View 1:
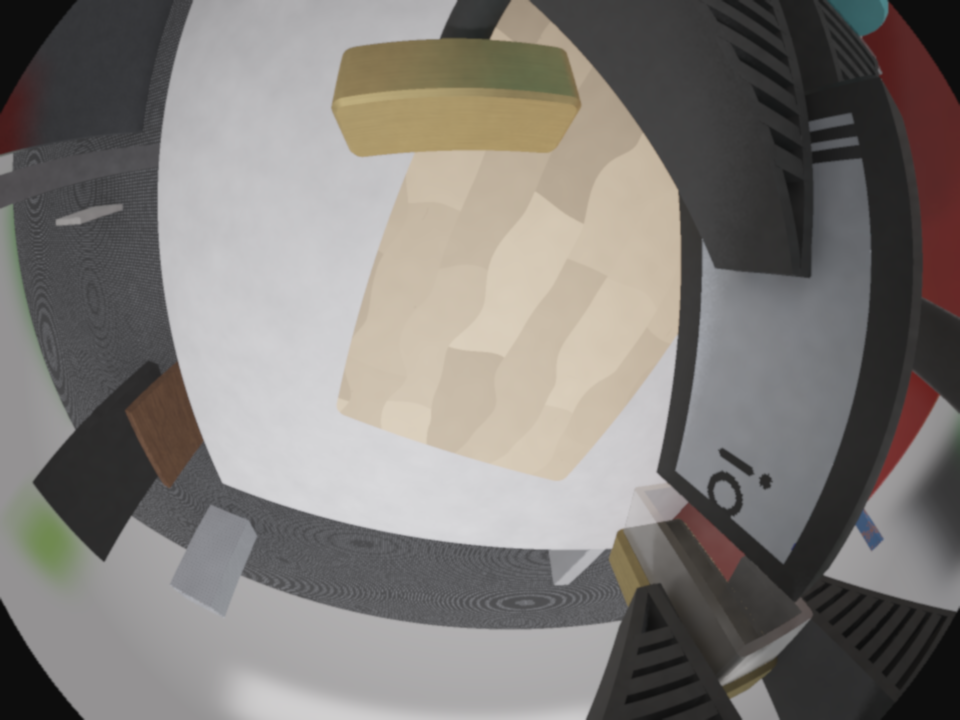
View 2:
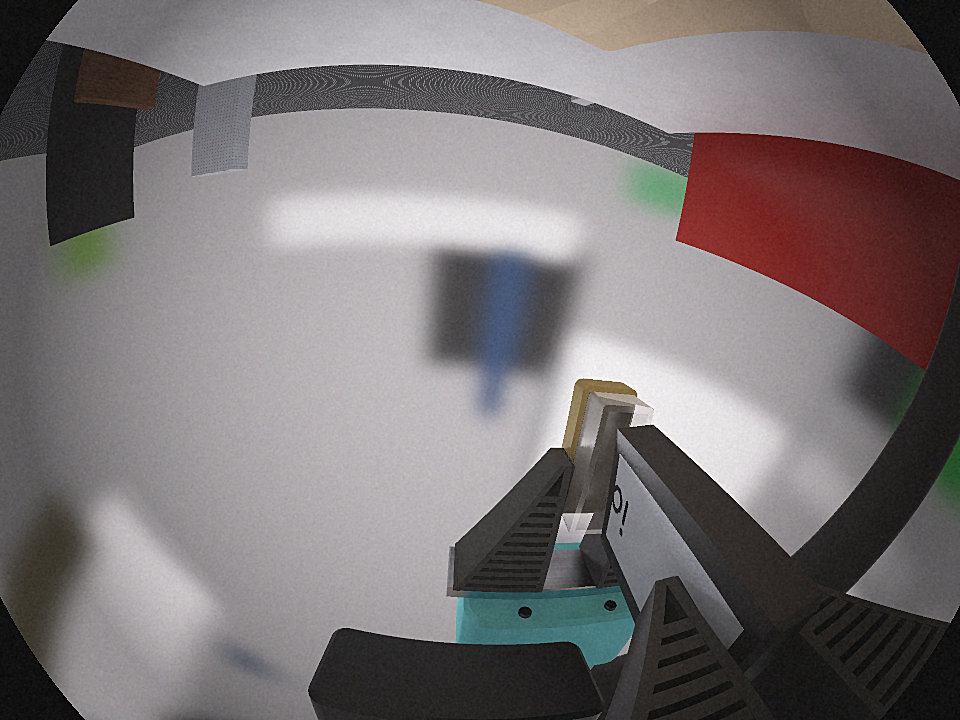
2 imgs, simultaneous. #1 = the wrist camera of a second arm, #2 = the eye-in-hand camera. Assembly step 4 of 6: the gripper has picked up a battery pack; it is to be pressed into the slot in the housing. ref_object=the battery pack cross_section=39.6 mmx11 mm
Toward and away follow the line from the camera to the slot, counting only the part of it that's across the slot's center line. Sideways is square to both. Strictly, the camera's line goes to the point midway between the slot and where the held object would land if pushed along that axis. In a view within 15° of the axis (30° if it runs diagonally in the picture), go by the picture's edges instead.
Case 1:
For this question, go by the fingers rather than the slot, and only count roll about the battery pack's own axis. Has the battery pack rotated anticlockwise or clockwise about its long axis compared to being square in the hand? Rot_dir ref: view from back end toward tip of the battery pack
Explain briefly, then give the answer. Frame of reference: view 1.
Across its tip, its midline runs from [677, 474] to [804, 585]
Square in the fingers, that would run from [680, 473] to [801, 588]
So it's rolled about 3° anticlockwise
So: anticlockwise
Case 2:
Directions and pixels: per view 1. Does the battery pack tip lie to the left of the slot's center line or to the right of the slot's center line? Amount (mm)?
right, 1.7 mm
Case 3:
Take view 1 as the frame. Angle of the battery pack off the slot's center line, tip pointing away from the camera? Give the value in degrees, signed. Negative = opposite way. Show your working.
If it were straight, the battery pack would be seen about 56° from end-on
It's seen about 53° from end-on
Its back end leans 56 - 53 = 3° nearer to the camera, so its tip points further from the camera
So: 3
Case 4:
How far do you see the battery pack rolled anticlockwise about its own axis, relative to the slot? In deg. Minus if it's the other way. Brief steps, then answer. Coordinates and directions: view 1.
Across its tip, its midline runs from [677, 474] to [804, 585]
Matched to the slot, that would run from [688, 471] to [793, 594]
So it's rolled about 9° anticlockwise
So: 9
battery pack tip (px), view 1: [735, 523]
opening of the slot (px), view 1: [715, 546]
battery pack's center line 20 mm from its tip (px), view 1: [770, 422]
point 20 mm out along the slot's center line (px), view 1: [753, 450]
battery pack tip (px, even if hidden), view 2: [624, 485]
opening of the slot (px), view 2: [611, 476]
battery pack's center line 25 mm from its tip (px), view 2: [660, 540]
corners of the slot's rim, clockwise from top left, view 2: [609, 411], [648, 413], [611, 528], [575, 530]
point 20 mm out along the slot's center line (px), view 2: [639, 515]
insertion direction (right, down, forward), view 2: [-0.04, -0.19, 0.98]
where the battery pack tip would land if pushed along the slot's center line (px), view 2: [618, 477]
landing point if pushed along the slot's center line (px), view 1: [726, 543]
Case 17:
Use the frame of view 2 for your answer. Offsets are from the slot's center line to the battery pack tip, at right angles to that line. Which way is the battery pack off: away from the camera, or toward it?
away
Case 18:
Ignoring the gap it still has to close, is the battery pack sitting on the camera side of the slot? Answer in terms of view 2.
No
